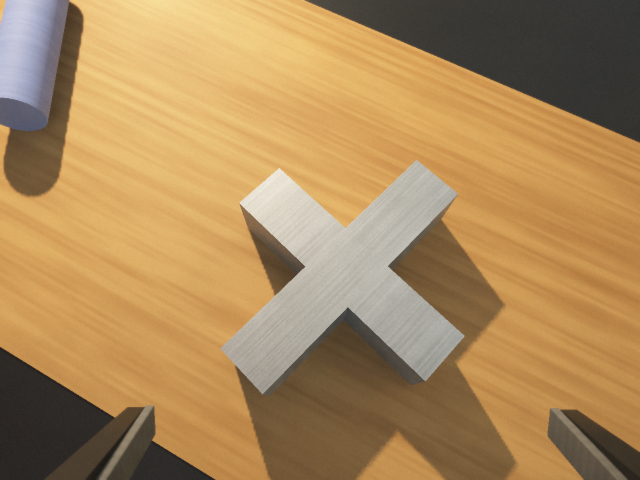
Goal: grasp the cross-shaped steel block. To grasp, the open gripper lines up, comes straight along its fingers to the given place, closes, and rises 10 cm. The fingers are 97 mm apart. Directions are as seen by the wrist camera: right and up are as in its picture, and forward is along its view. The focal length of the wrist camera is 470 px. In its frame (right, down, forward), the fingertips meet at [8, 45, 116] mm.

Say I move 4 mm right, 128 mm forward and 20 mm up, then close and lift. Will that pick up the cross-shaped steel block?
No

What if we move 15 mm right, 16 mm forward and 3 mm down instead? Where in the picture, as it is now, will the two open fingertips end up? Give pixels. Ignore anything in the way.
[229, 408] and [573, 410]

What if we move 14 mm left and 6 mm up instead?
[98, 394] and [491, 396]

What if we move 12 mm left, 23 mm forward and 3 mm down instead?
[143, 398] and [471, 400]

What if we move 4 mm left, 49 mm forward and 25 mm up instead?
[192, 295] and [469, 298]
